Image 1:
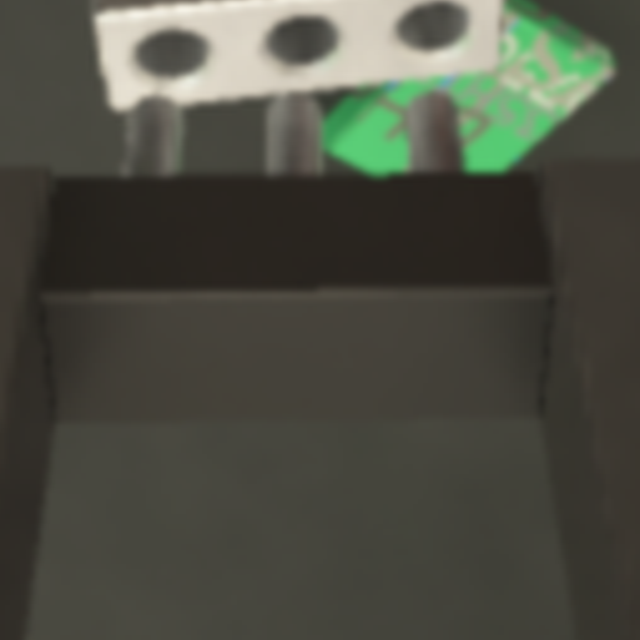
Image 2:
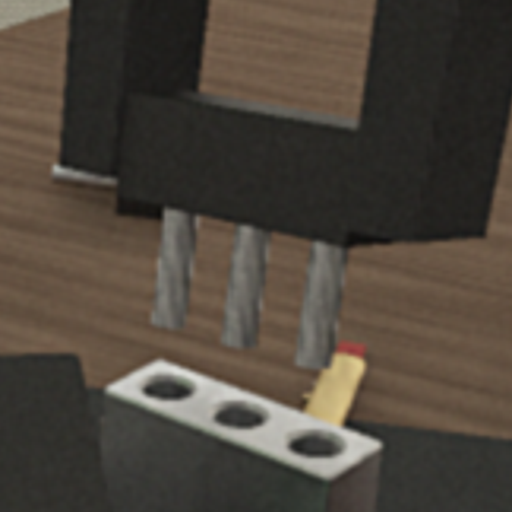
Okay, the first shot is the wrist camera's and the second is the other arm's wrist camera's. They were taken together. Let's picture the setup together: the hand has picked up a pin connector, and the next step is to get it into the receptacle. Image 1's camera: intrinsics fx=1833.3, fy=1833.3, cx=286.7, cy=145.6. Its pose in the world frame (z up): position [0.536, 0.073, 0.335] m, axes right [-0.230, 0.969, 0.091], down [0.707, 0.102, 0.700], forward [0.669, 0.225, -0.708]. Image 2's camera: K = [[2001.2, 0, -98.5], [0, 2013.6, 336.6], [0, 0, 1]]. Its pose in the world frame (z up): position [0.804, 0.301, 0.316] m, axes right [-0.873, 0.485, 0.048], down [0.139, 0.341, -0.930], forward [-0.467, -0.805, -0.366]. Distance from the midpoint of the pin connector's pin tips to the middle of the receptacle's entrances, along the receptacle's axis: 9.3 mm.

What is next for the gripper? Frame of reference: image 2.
Swing the pin connector's tail end 3.7 deg to the left and 13.6 deg nearer to the camera, pivoting on its leading end. Turn it 2.9 deg anticlockwise, as seen from its tail end. Shift the pin connector 2 mm nearer to the camera. Then slide it straight in.
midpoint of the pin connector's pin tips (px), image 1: [294, 114]
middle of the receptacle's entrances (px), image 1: [303, 46]
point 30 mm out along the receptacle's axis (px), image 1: [341, 315]
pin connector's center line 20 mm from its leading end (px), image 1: [295, 262]
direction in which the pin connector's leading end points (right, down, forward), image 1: [0.00, -0.60, 0.80]
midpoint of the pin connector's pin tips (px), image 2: [238, 344]
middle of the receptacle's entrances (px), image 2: [239, 414]
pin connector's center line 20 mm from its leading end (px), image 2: [258, 194]
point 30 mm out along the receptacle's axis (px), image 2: [252, 203]
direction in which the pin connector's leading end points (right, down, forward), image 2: [-0.09, 0.97, 0.21]
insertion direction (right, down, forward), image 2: [0.01, 0.91, 0.42]
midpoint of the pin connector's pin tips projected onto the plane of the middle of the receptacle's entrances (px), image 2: [234, 406]
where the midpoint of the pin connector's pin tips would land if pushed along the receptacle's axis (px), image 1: [284, 37]

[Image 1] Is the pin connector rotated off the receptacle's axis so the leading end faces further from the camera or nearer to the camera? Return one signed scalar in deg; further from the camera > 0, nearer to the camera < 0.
+13.6

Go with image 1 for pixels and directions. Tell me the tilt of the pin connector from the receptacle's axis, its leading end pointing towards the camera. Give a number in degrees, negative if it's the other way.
-13.6
